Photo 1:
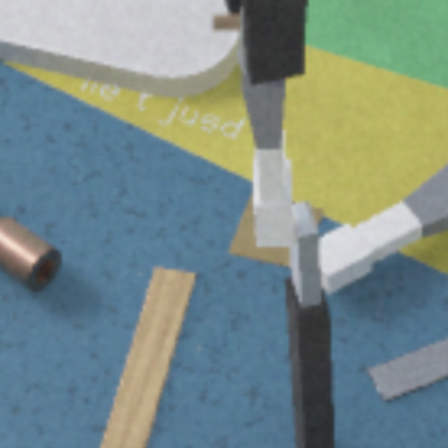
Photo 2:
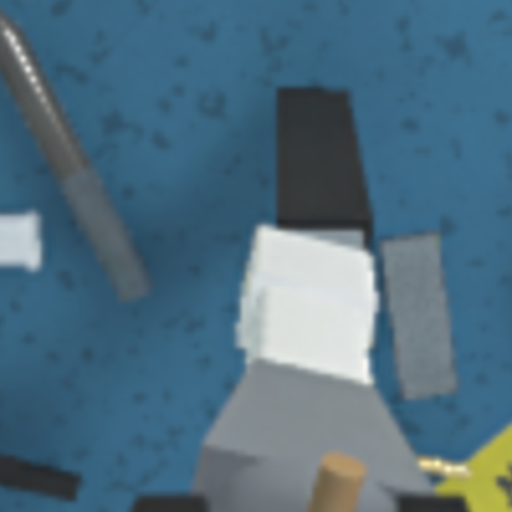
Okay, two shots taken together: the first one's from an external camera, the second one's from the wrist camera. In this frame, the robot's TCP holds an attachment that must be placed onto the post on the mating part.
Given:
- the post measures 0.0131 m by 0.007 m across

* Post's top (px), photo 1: (303, 215)
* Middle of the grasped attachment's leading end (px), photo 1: (274, 224)
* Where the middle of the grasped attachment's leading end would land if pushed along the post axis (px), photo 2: (305, 266)
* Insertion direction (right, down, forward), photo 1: [0.01, 0.44, 0.90]
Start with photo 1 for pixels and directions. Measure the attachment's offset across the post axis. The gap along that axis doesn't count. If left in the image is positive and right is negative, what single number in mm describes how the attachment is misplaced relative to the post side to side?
+9 mm
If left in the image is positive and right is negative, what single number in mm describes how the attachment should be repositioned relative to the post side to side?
-9 mm
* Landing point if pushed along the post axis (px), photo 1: (275, 232)
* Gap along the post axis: 0.4 cm
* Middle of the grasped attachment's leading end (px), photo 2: (306, 274)
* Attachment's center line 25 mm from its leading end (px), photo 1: (271, 172)
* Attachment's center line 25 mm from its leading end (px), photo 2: (306, 337)
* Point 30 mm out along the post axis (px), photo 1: (299, 151)
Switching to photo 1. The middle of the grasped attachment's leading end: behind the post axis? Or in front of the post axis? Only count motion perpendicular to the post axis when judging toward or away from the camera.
In front
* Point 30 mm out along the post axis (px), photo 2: (340, 408)
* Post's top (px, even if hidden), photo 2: (332, 328)
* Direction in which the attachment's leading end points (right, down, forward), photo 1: [0.00, 0.43, 0.90]
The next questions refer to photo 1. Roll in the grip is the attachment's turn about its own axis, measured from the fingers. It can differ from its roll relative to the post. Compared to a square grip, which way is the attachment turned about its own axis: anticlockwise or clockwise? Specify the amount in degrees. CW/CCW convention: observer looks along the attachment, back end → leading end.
Clockwise, 14 degrees
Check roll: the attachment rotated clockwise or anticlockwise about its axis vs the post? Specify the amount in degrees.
Clockwise, 14 degrees
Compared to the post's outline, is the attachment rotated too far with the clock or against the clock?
with
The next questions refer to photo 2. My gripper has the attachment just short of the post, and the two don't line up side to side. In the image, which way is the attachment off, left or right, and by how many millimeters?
Left, 3 mm
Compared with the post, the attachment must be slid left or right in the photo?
Right
